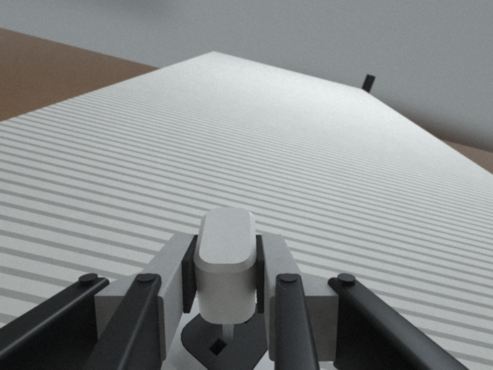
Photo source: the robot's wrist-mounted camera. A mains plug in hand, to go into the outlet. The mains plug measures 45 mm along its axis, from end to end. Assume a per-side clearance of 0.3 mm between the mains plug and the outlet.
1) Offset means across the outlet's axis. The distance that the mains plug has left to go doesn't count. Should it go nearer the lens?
Yes

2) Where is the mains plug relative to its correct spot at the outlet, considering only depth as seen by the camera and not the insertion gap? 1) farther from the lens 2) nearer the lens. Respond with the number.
1

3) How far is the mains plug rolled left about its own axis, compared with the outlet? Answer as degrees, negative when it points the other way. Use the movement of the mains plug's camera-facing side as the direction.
-35

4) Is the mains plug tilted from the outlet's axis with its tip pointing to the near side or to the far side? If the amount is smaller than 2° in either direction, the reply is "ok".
far side

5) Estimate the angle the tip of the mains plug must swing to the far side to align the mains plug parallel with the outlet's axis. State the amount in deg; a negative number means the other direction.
-5

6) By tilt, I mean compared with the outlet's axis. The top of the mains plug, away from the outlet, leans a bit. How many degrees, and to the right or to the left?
12° to the left

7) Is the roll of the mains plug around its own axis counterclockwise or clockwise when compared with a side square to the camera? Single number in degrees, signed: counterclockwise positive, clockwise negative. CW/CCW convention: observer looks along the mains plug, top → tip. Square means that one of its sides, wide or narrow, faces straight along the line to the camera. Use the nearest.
-5
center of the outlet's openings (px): (232, 330)
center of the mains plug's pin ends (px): (229, 311)
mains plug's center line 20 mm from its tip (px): (228, 279)
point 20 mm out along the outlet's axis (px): (242, 299)
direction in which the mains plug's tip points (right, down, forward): [0.00, 0.87, 0.49]
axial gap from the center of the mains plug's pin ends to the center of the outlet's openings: 8.8 mm
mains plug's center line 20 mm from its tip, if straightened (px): (239, 279)
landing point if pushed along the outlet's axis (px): (225, 324)
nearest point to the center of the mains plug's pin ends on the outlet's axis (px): (237, 317)
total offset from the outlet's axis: 4.2 mm
